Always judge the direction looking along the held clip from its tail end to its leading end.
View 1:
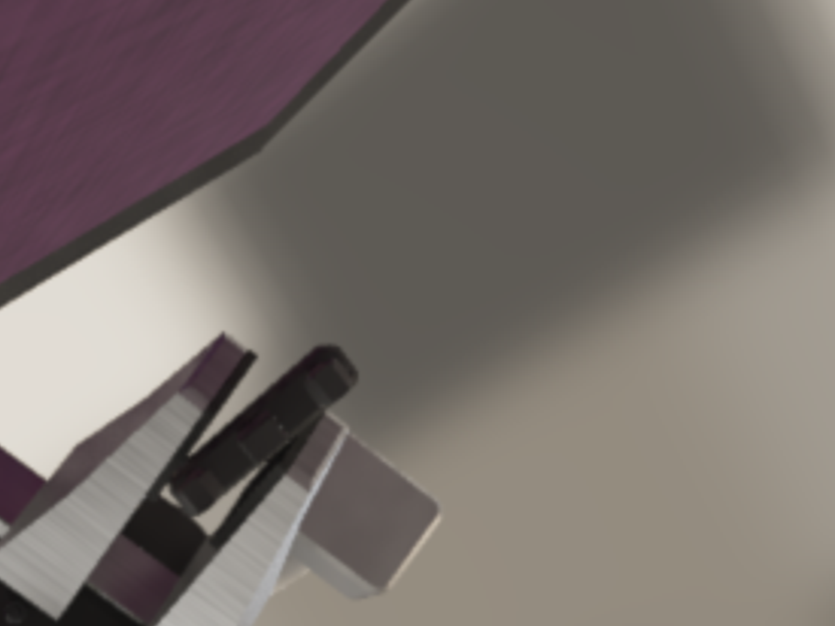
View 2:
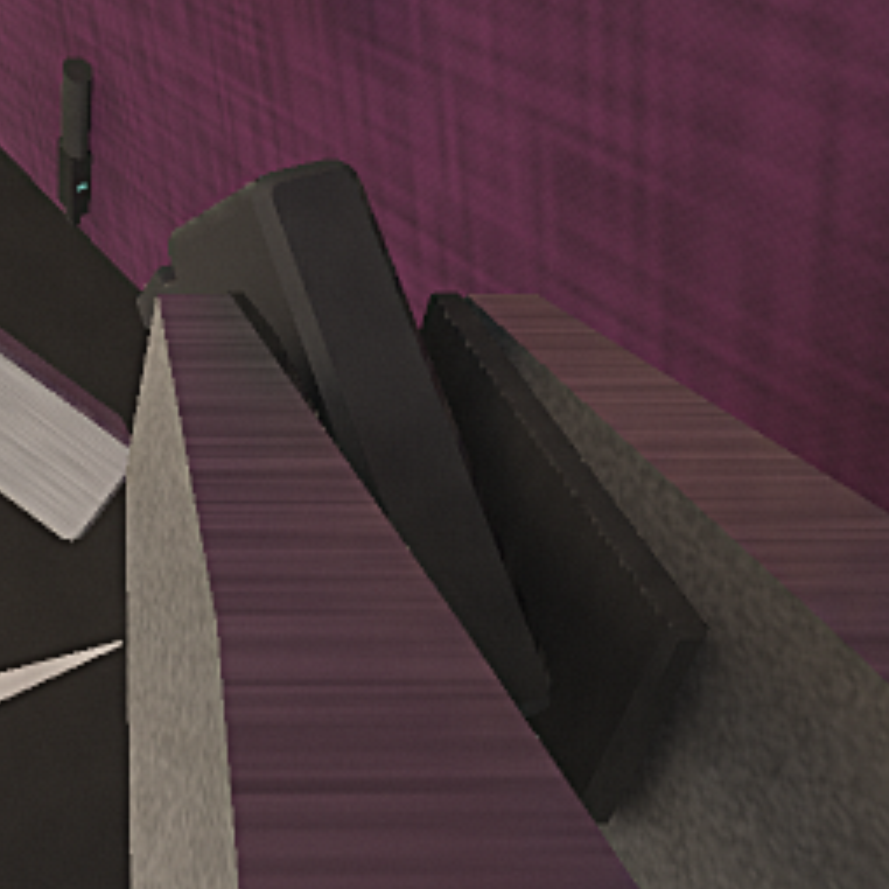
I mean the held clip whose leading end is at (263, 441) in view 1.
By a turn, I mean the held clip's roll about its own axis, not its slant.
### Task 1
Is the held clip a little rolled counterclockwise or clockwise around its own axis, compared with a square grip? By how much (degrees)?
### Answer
counterclockwise, 14°

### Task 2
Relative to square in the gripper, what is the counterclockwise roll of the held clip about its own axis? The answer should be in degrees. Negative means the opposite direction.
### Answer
14
